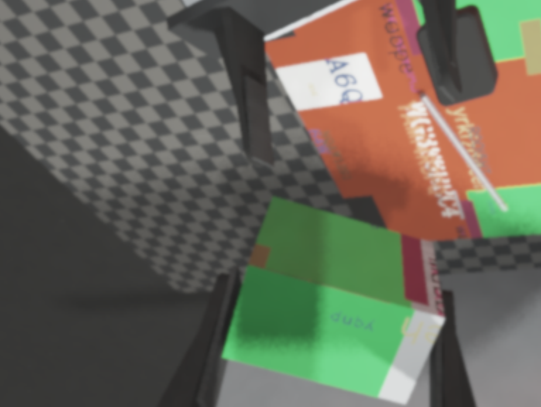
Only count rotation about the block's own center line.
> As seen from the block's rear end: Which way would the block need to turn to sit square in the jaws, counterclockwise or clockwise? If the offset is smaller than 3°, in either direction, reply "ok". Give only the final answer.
Counterclockwise
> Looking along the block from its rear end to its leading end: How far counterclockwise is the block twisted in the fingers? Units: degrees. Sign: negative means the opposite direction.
-14
